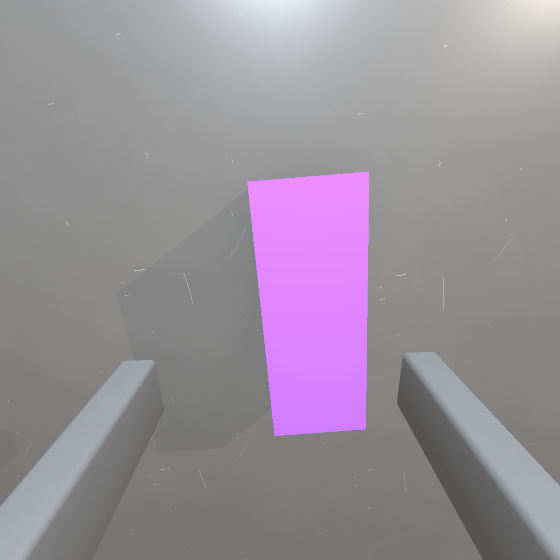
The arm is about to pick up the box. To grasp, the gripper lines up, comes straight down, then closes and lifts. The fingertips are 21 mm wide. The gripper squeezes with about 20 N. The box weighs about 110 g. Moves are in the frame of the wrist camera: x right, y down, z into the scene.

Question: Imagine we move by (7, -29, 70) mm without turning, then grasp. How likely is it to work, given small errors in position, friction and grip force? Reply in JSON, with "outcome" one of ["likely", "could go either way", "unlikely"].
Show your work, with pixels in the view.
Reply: Open fingertips: (224, 289) and (361, 285)
Their height above the table: 36 mm
Way in: clear.
The fingers overlap it by 34 mm from their tips.
Width at the pads: 48 mm
Once gripped, the pads press on it head-on.
Weight: about 110 g
Center of mass: (307, 295), 6 mm horizontally from the middle of where it's gripped
The pads can hold that.
Answer: {"outcome": "likely"}

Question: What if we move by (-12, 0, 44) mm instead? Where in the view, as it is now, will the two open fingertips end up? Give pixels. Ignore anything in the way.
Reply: (172, 352) and (335, 347)

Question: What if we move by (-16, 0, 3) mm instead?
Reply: (118, 381) and (348, 374)

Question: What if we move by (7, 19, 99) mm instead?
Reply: (232, 361) and (350, 358)

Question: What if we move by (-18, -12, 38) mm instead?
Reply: (154, 328) and (325, 323)

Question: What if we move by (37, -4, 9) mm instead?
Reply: (274, 363) and (490, 356)
